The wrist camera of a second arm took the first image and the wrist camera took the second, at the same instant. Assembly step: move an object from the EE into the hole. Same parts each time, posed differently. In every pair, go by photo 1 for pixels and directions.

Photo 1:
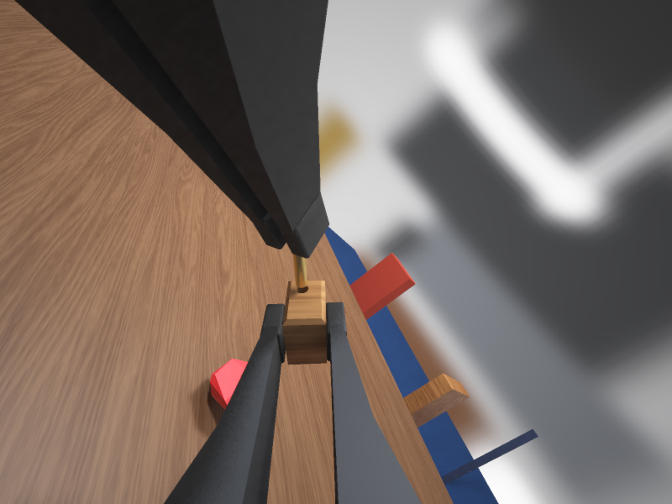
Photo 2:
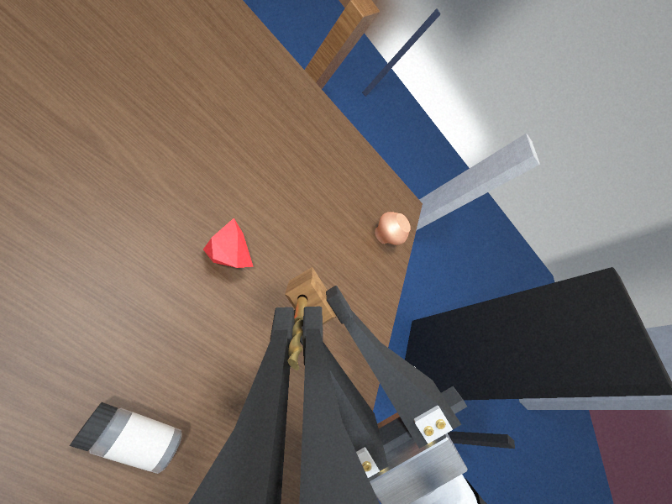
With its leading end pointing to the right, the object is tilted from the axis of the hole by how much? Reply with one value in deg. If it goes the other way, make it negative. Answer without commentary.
0
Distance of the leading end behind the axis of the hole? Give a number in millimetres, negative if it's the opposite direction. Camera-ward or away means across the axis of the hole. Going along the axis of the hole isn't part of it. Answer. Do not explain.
0.0
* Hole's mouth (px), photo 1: (301, 288)
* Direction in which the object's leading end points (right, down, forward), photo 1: [-0.01, 0.82, 0.57]
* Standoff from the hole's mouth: 2.5 mm

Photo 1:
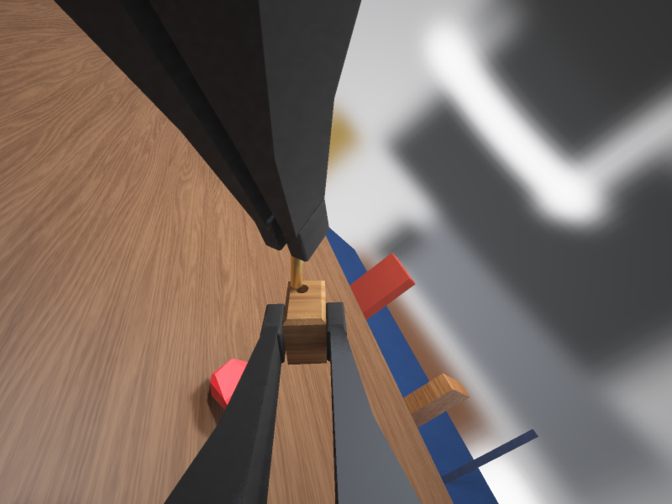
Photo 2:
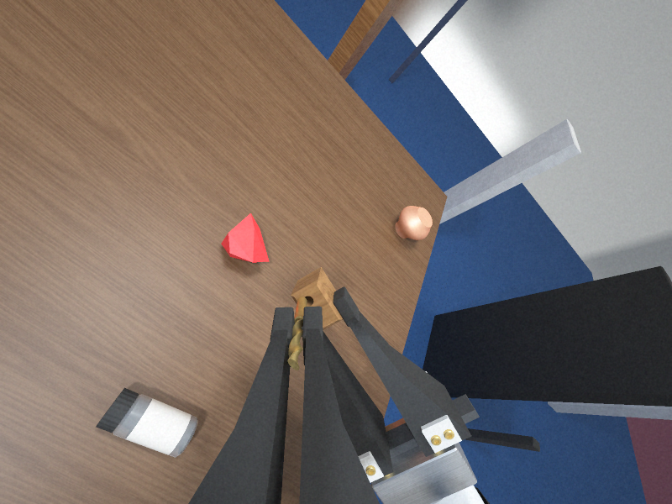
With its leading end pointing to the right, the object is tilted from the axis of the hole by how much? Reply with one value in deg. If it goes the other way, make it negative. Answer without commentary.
-5
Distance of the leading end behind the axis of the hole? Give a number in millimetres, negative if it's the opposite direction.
2.2
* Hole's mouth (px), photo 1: (301, 288)
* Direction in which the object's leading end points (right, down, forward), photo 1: [-0.10, 0.81, 0.58]
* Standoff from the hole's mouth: 0.5 mm

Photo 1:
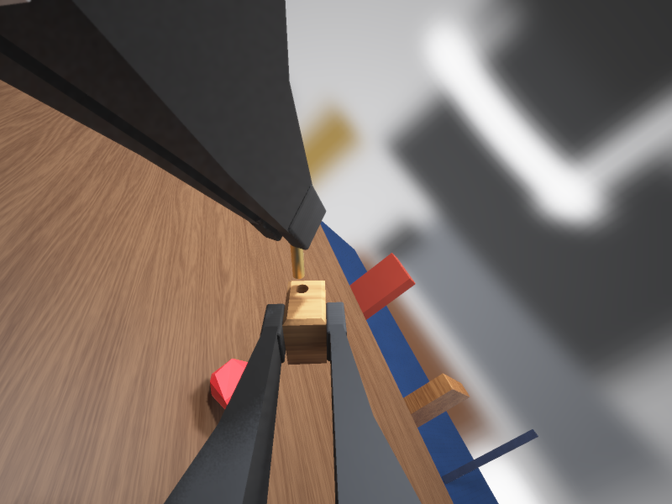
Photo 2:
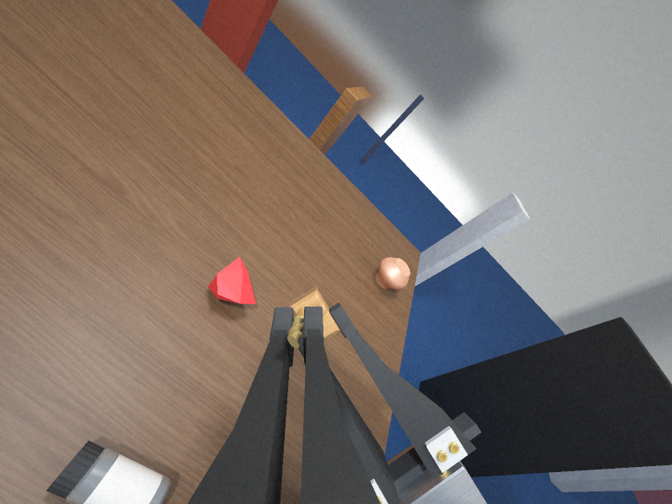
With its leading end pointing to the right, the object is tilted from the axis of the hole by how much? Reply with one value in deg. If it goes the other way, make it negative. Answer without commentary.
-1
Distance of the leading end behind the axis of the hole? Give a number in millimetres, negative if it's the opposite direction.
2.1
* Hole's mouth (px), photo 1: (301, 288)
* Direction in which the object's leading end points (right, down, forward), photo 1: [-0.02, 0.83, 0.56]
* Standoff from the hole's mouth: 6.2 mm

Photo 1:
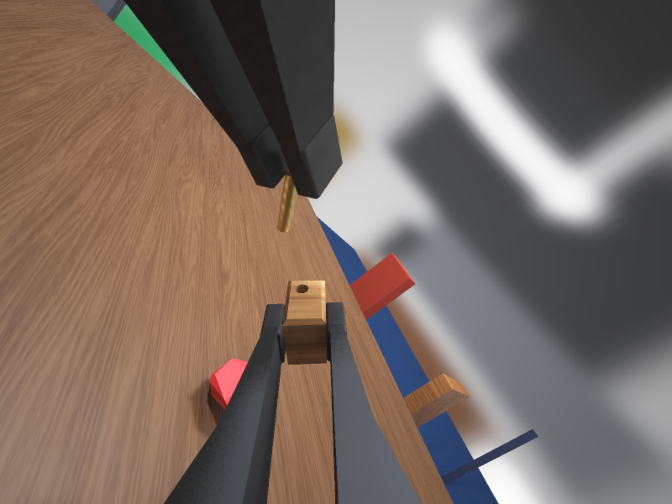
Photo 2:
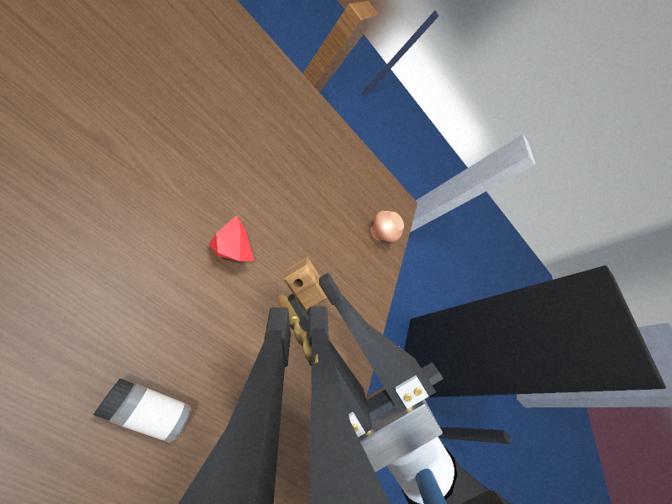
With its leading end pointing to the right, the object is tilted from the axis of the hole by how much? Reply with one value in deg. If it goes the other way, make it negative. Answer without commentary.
-12
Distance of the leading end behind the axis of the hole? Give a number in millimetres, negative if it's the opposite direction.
4.7
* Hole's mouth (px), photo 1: (301, 288)
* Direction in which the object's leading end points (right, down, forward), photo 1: [-0.26, 0.65, 0.72]
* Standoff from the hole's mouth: 30.6 mm
